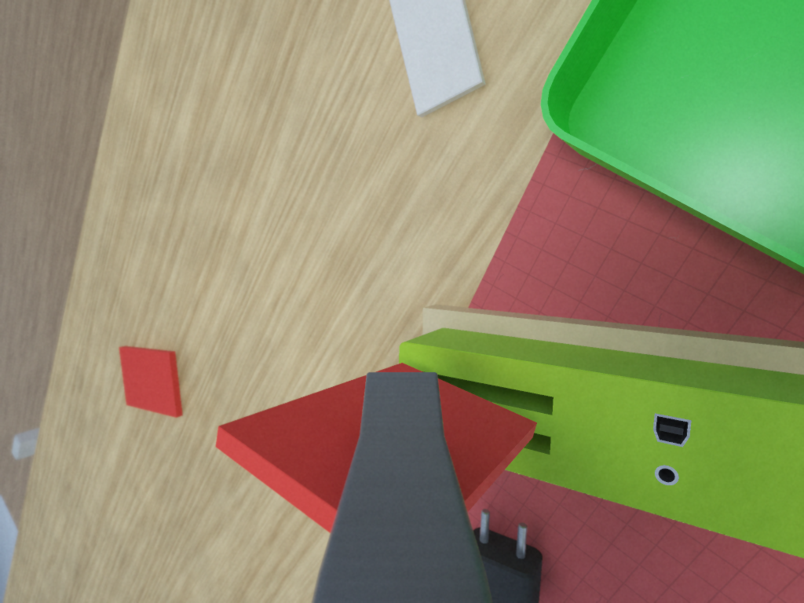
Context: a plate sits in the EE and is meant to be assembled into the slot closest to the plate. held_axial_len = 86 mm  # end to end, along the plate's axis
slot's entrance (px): (477, 390)
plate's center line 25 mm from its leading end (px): (430, 415)
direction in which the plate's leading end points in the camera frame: [0.53, -0.07, 0.84]
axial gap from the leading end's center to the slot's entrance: 10 mm
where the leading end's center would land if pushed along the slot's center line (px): (472, 389)
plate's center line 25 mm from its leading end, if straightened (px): (430, 419)
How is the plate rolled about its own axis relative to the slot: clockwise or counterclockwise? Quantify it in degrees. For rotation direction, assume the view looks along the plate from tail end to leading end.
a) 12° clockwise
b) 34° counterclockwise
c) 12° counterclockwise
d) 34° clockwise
a
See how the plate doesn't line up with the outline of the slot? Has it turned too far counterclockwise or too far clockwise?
clockwise
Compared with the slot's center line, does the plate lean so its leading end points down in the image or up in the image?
down
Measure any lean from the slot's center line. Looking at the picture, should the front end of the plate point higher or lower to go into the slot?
higher
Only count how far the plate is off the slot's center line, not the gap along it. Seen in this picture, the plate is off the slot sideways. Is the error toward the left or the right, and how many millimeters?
Toward the left, 2 mm
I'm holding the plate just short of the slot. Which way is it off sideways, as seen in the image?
Left.
